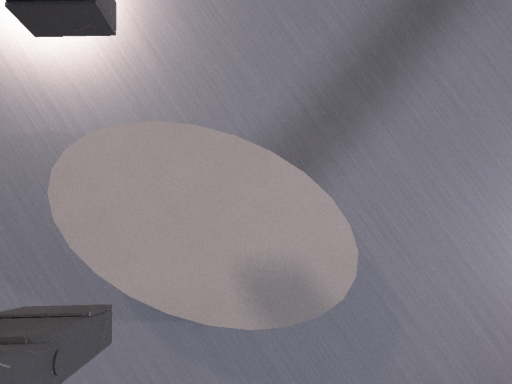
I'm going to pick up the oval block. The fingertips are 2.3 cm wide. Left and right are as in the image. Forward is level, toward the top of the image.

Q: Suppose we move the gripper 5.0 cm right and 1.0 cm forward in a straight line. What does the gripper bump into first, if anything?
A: Nothing
